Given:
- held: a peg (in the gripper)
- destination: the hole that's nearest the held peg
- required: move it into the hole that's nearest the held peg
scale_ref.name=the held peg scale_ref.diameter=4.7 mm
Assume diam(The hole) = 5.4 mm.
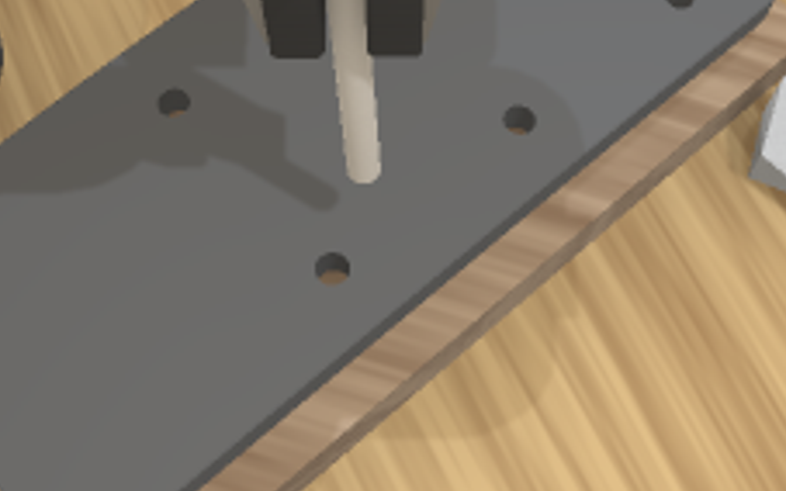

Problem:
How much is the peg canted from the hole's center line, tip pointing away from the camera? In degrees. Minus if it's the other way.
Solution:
-7
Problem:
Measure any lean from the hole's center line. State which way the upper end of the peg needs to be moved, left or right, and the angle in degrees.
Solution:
Right, 3 degrees
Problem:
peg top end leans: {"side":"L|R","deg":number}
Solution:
{"side":"L","deg":3}
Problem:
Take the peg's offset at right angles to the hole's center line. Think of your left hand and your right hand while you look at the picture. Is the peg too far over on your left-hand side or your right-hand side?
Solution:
It's too far over on the right-hand side.
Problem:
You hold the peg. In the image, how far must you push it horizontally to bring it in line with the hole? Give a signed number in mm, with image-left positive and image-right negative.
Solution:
+5.3 mm
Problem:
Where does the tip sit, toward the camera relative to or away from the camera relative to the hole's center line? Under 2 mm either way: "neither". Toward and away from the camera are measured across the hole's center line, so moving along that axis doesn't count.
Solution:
Away
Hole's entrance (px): [332, 268]
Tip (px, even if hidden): [364, 172]
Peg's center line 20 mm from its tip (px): [355, 85]
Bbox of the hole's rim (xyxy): [314, 252, 350, 285]
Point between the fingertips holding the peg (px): [346, 27]
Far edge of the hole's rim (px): [331, 252]
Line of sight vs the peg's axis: 34°
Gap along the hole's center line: 14.6 mm
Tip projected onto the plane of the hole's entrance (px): [364, 215]
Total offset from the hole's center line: 10.1 mm
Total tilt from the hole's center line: 7°
